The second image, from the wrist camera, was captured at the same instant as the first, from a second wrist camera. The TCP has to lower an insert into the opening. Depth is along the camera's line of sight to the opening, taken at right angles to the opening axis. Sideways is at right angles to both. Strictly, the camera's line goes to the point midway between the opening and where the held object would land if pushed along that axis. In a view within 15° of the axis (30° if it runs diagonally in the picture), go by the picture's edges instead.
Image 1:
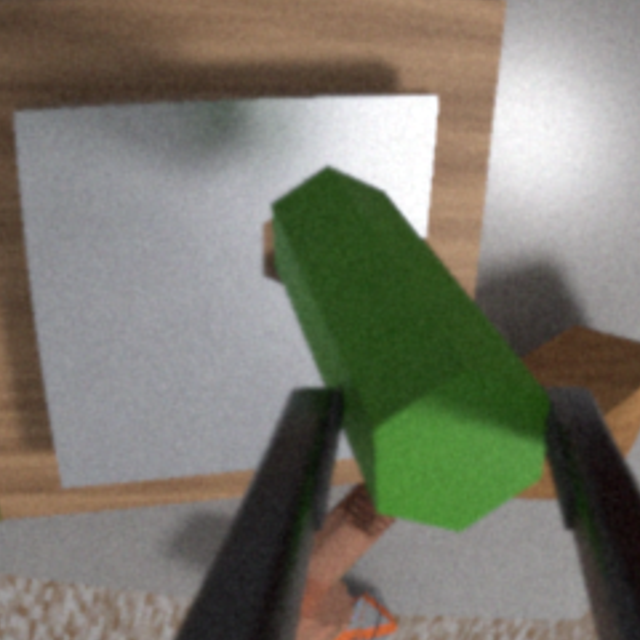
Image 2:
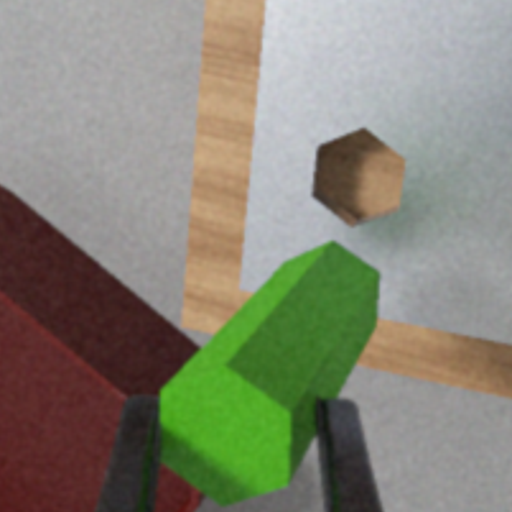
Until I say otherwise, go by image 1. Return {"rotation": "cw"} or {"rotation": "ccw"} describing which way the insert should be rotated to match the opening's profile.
{"rotation": "cw"}
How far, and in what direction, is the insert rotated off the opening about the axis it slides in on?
4.3 degrees counterclockwise
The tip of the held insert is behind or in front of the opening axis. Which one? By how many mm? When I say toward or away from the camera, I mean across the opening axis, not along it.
in front, 17.7 mm
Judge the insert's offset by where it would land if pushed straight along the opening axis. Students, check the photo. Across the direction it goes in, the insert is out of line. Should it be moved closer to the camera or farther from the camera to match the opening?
Farther
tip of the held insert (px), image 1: [329, 227]
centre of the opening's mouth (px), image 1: [310, 247]
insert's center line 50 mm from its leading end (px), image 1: [409, 364]
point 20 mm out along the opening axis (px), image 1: [329, 284]
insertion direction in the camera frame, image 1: [-0.31, -0.46, 0.83]
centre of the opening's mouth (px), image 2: [357, 178]
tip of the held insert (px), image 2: [330, 293]
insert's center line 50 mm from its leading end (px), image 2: [263, 383]
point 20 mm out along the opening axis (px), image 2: [338, 197]
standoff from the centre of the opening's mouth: 32.9 mm
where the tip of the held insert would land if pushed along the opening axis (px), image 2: [361, 251]
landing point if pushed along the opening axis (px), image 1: [297, 171]
